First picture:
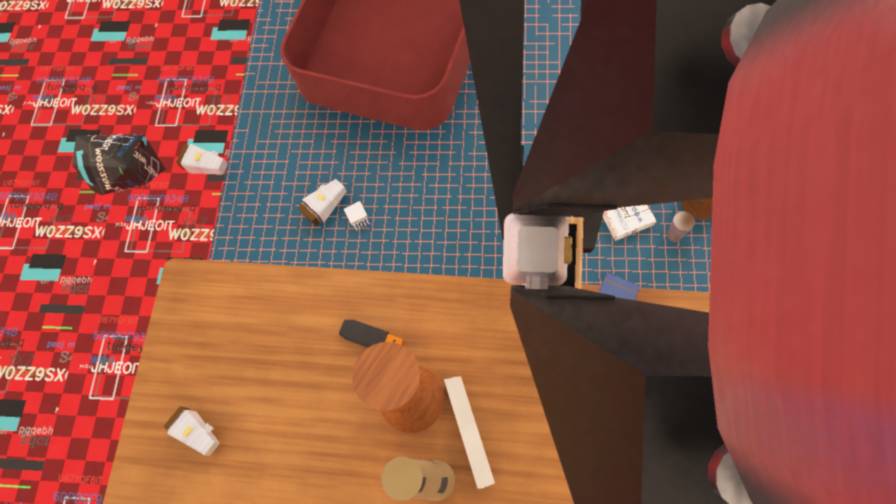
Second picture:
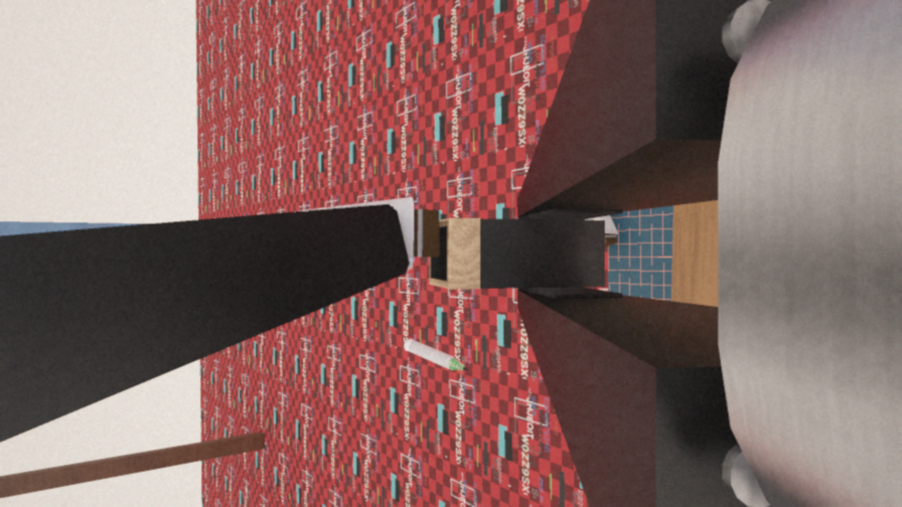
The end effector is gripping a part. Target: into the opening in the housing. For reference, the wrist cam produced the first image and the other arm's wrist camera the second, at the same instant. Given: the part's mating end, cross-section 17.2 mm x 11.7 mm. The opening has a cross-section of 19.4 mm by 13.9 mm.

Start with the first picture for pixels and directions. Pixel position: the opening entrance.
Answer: (551, 256)

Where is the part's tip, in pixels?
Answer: (534, 249)

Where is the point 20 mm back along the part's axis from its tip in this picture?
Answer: (536, 249)

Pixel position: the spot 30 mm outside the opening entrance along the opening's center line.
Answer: (558, 257)

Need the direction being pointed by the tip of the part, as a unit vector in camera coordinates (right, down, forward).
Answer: [0.12, 0.00, 0.99]

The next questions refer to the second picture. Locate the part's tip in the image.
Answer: (432, 234)

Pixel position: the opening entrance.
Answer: (438, 253)

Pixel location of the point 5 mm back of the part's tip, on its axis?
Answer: (413, 234)

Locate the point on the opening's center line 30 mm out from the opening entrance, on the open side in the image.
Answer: (322, 253)

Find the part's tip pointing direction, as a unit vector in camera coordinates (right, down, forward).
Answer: [0.97, 0.01, 0.25]

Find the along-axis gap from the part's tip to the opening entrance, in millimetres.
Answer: 2.2 mm

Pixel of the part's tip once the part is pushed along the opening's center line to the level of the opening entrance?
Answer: (440, 234)

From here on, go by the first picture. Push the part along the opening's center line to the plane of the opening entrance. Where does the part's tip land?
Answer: (534, 249)

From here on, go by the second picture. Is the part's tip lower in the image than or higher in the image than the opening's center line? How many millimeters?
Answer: higher, 5.0 mm

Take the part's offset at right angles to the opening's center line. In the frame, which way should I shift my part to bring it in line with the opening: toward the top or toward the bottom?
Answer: bottom

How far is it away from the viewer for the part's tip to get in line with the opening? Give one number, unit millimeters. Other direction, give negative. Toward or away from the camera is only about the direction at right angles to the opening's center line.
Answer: +1.9

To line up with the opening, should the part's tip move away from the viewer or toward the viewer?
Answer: away

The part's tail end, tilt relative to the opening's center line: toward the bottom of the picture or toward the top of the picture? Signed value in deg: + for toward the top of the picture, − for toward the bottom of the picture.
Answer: +0.4

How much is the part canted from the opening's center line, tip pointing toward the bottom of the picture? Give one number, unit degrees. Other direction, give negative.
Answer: +0.4
